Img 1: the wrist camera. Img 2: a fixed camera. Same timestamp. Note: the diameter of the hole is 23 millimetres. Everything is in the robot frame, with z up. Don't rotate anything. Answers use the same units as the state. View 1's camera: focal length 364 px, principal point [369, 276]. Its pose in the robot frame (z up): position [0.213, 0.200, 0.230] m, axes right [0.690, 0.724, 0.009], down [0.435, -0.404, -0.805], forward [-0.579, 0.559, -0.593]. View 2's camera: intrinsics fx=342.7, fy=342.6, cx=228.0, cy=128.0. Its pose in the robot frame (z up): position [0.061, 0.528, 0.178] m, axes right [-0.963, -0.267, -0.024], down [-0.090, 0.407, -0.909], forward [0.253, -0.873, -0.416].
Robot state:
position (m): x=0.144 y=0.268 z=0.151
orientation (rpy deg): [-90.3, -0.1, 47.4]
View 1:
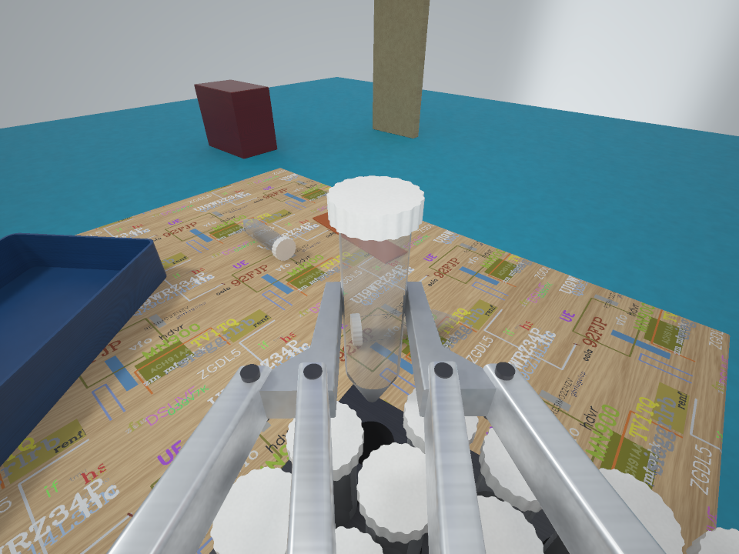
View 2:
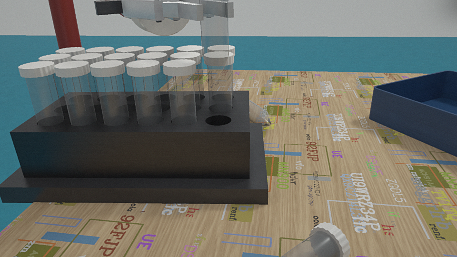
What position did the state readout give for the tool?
x=0.144 y=0.268 z=0.151
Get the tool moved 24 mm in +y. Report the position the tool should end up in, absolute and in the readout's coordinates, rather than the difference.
x=0.144 y=0.292 z=0.151
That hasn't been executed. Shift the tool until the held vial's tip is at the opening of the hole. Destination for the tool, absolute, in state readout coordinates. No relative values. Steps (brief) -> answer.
Now at x=0.144 y=0.268 z=0.151
Move by x=0.000 y=0.000 z=-0.037
x: 0.144 + 0.000 = 0.144
y: 0.268 + 0.000 = 0.268
z: 0.151 - 0.037 = 0.114
So: x=0.144 y=0.268 z=0.114
